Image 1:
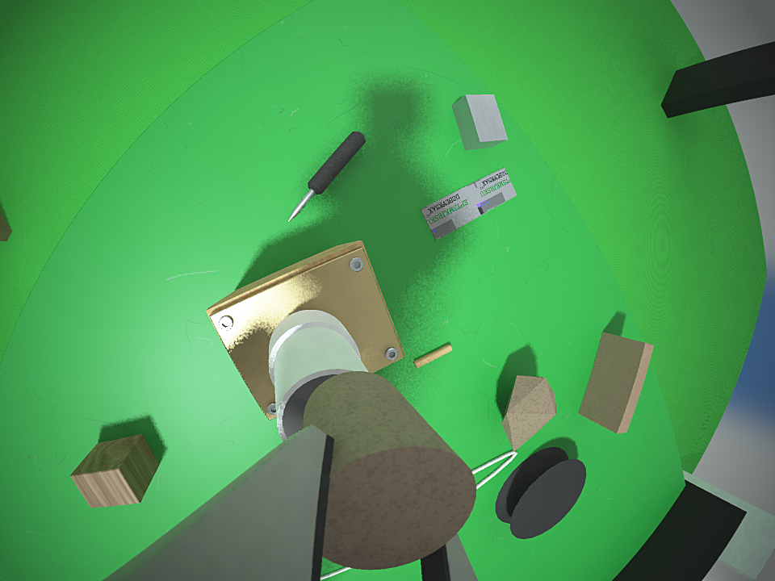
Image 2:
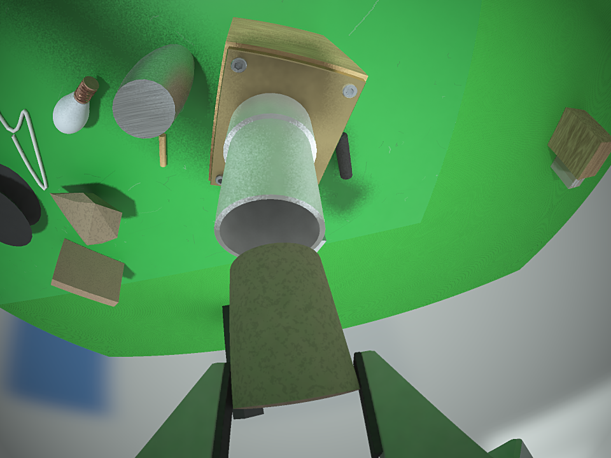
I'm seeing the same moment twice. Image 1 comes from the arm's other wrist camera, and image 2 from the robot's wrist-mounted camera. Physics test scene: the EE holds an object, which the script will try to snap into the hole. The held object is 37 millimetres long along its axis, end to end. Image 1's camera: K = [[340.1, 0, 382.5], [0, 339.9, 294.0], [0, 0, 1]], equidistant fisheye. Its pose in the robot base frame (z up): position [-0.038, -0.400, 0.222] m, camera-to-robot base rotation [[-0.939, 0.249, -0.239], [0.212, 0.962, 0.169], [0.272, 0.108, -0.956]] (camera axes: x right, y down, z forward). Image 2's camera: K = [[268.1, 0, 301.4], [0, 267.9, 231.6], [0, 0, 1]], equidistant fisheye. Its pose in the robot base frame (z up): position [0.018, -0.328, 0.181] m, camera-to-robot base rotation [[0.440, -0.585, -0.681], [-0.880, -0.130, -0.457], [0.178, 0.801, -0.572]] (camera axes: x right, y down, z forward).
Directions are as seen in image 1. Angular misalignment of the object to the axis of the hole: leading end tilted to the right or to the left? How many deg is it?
Right, 2°
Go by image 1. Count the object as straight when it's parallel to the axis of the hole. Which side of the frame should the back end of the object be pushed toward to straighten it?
Right
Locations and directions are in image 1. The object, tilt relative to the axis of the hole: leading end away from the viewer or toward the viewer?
Away
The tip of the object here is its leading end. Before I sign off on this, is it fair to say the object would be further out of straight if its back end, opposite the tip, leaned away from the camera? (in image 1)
No
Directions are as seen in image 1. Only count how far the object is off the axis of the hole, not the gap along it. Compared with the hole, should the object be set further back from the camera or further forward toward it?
Further back
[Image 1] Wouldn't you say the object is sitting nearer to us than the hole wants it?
Yes
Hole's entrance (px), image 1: (333, 419)
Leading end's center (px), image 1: (354, 418)
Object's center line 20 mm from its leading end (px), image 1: (372, 462)
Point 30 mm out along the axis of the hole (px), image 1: (360, 493)
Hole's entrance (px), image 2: (269, 234)
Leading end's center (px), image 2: (275, 269)
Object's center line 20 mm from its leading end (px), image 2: (286, 337)
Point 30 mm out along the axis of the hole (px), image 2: (272, 340)
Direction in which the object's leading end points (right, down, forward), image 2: [-0.17, -0.78, 0.60]
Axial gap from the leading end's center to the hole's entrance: 7.9 mm
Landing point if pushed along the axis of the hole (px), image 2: (275, 247)
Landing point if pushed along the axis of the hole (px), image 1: (348, 403)
